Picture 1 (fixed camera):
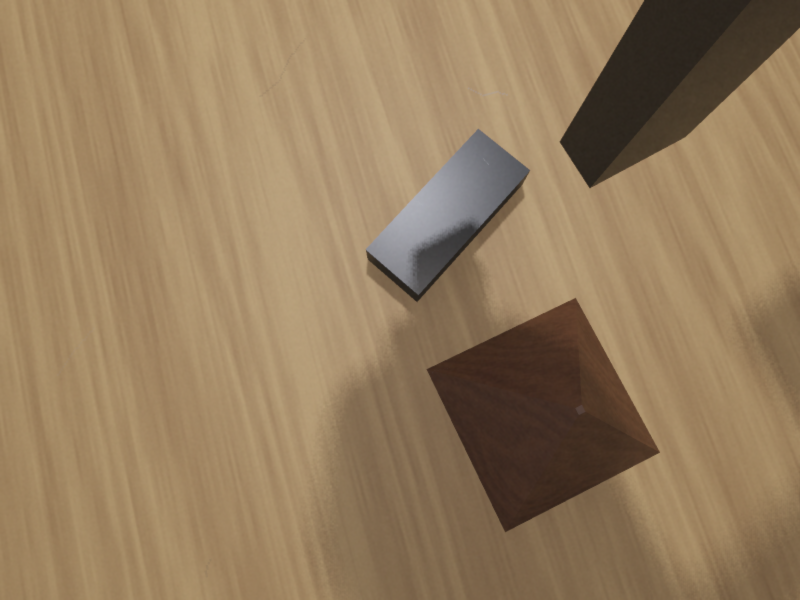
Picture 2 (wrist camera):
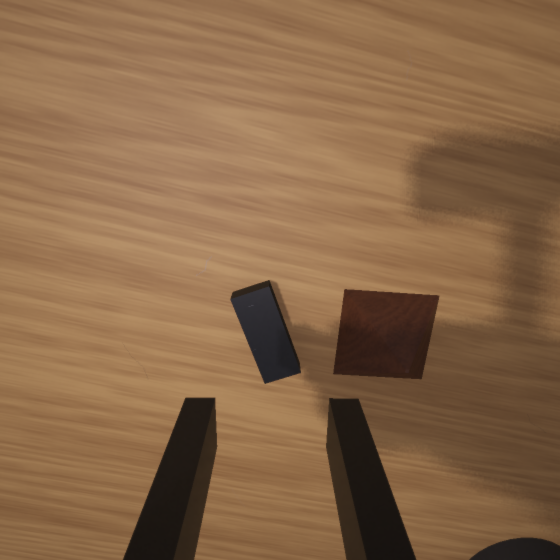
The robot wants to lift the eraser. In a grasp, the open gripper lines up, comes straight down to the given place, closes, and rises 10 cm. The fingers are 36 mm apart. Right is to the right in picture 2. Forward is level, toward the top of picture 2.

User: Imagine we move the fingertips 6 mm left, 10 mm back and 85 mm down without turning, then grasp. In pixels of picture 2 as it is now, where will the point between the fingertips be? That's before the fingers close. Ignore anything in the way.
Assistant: (261, 334)

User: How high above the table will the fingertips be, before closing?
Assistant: 7 mm

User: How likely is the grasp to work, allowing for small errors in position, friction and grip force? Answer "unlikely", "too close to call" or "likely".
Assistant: too close to call

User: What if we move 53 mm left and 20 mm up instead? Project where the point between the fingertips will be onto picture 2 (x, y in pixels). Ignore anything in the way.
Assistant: (77, 469)

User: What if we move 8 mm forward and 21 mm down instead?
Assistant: (272, 364)

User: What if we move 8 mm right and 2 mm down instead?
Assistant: (297, 416)

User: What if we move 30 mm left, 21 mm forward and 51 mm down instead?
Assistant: (205, 304)

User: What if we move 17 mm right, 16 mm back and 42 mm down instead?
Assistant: (311, 388)

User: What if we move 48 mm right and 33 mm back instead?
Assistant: (408, 497)

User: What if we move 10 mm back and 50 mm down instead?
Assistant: (273, 366)
